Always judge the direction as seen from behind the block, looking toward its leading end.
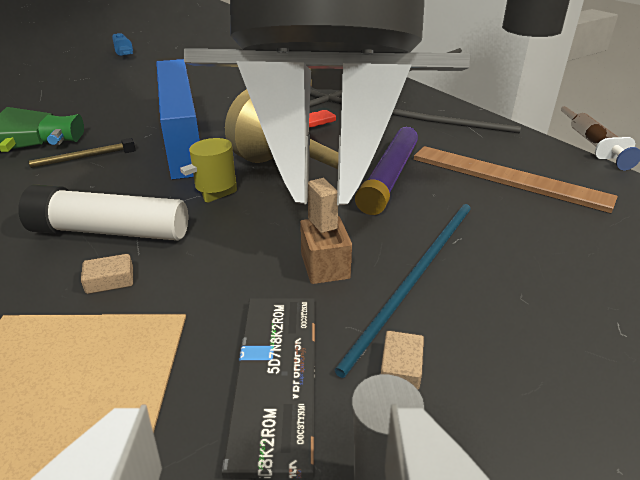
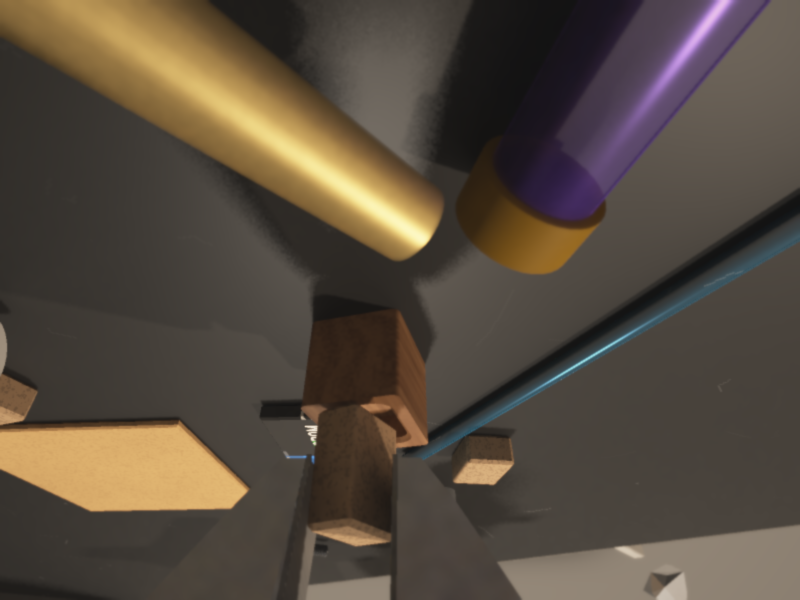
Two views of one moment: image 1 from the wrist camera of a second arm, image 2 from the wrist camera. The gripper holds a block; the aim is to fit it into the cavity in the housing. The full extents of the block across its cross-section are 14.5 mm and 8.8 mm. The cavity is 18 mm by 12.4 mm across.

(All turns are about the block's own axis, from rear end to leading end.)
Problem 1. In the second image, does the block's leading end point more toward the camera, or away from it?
Away
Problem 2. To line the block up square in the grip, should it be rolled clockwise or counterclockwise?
Clockwise
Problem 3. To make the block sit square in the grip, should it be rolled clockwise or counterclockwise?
Clockwise
